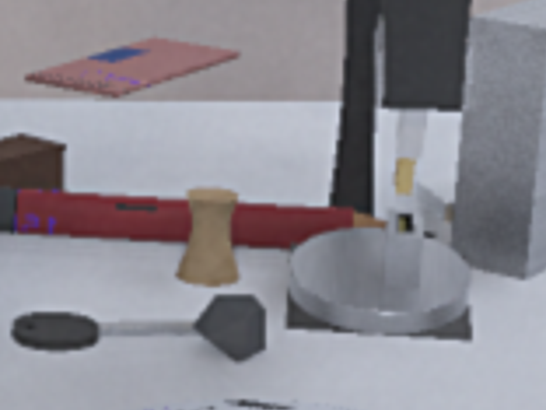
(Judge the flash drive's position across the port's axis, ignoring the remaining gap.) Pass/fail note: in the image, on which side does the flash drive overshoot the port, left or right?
Left

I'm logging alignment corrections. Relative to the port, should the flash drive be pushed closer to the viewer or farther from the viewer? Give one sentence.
It should be pushed farther from the viewer.
